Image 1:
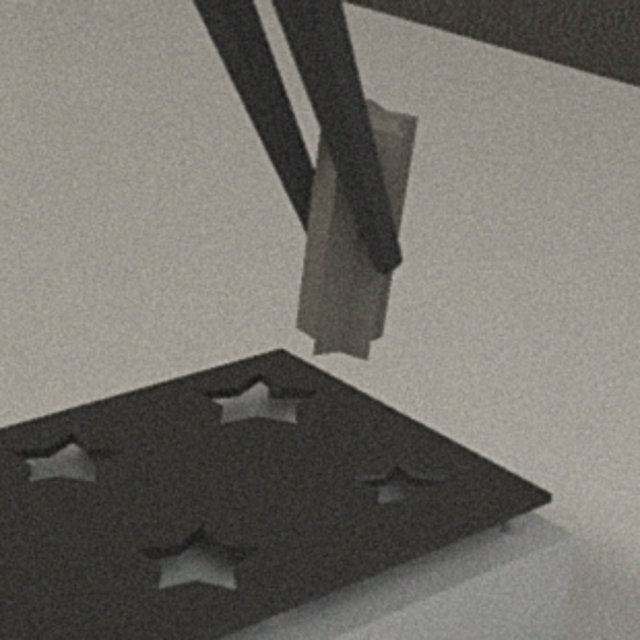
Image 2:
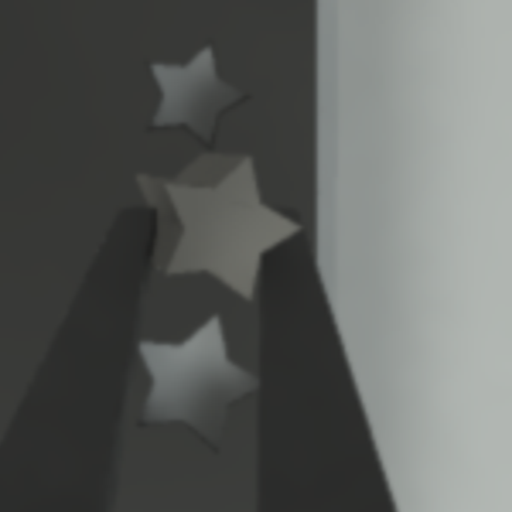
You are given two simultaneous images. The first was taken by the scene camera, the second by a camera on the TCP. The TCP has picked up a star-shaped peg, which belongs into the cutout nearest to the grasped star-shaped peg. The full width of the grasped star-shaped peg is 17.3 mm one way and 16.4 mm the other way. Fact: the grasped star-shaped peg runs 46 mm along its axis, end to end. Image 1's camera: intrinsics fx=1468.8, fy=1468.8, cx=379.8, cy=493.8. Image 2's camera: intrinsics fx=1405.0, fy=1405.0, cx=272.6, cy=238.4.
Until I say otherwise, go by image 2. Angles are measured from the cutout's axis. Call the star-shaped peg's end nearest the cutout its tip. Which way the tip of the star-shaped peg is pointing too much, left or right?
It points too much to the left.

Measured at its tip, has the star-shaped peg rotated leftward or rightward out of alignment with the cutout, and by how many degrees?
Leftward, 10°

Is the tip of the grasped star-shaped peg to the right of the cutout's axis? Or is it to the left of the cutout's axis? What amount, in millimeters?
0.8 mm right

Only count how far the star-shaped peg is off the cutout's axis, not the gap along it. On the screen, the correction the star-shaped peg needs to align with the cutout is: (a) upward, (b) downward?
(a) upward

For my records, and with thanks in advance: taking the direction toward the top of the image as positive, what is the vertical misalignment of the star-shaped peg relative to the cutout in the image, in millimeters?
-18.0 mm

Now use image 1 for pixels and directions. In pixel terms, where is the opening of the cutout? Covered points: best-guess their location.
[401, 484]

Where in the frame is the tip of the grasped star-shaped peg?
[339, 339]

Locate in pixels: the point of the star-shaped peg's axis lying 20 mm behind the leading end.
[352, 246]

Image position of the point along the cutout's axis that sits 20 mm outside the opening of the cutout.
[404, 399]

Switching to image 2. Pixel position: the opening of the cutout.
[193, 95]

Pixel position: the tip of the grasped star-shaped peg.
[184, 210]

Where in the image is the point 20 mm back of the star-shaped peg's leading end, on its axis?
[200, 217]

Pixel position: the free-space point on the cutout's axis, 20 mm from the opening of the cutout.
[186, 93]

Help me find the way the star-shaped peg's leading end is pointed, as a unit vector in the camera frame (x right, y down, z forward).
[-0.17, -0.07, 0.98]

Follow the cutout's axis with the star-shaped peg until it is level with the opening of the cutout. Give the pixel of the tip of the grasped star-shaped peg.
[198, 196]

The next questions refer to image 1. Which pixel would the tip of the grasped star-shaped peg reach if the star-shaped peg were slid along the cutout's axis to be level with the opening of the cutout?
[338, 510]

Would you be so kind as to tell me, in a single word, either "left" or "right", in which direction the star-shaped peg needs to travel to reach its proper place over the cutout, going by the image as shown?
right

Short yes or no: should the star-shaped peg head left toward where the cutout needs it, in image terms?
No

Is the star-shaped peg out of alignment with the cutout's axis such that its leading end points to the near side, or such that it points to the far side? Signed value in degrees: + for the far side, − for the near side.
+7
